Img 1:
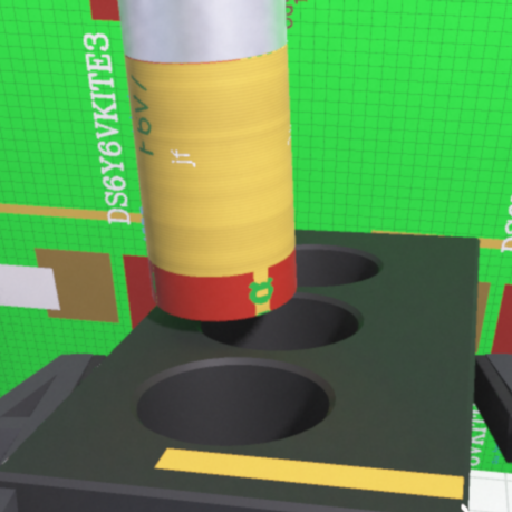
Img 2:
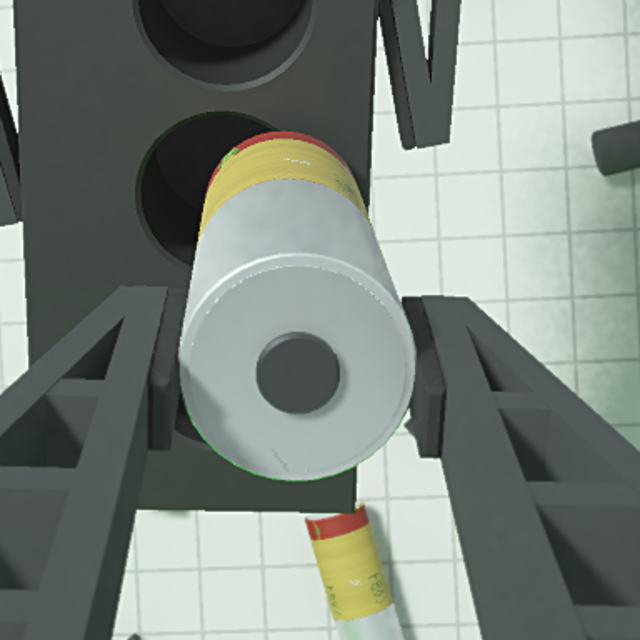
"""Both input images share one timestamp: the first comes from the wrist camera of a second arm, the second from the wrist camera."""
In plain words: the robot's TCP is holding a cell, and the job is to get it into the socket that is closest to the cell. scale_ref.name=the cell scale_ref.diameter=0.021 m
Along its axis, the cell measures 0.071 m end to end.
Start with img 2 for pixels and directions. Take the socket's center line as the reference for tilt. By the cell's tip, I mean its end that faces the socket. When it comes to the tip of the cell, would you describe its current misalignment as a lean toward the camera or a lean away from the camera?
Away
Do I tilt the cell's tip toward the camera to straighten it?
Yes.
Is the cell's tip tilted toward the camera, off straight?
No.
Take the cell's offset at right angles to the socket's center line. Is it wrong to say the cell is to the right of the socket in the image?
No
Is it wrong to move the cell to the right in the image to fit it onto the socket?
Yes
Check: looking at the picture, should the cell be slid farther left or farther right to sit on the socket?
Farther left
